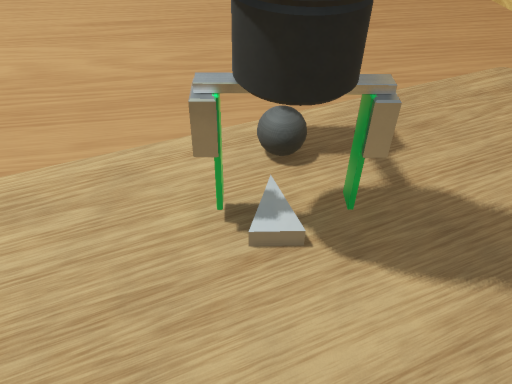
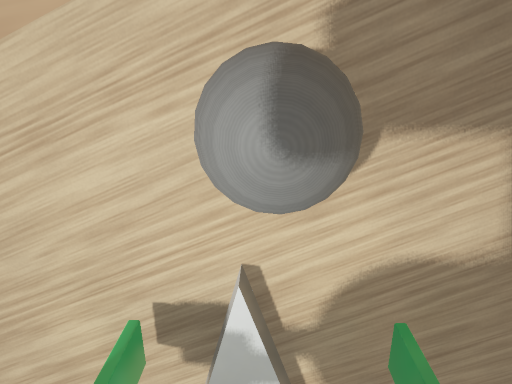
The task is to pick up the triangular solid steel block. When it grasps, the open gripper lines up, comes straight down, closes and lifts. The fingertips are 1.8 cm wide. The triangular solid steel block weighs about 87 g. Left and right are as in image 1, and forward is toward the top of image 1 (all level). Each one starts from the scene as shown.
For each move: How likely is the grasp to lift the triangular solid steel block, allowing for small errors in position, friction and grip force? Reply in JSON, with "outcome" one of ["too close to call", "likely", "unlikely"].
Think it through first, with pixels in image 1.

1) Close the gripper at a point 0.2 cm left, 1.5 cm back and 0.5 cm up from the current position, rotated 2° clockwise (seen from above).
Open fingertips: (218, 210) and (347, 212)
Their height above the table: 1.5 cm
Way in: clear.
Between the pads: nothing. They close 0.2 cm short of it.
Answer: {"outcome": "unlikely"}

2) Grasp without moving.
Open fingertips: (223, 201) and (344, 201)
Their height above the table: 0.9 cm
Way in: clear.
The fingers overlap it by 0.3 cm from their tips.
Width at the pads: 1.8 cm
Once gripped, the pads press on it about 15° from head-on.
Weight: about 87 g
Center of mass: (274, 217), 1.2 cm horizontally from the middle of where it's gripped
The pads can hold that.
Answer: {"outcome": "likely"}

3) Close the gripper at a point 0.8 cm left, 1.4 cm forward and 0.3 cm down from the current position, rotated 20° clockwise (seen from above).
Open fingertips: (217, 177) and (329, 203)
Their height above the table: 0.6 cm
Way in: clear.
The fingers overlap it by 0.6 cm from their tips.
Width at the pads: 1.3 cm
Once gripped, the pads press on it about 15° from head-on.
Weight: about 87 g
Center of mass: (274, 217), 2.5 cm horizontally from the middle of where it's gripped
The pads can hold that.
Answer: {"outcome": "likely"}

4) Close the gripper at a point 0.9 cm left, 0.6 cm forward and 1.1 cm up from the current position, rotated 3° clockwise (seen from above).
Open fingertips: (209, 179) and (332, 183)
Their height above the table: 2.0 cm
Way in: clear.
Between the pads: nothing. They close 0.8 cm short of it.
Answer: {"outcome": "unlikely"}
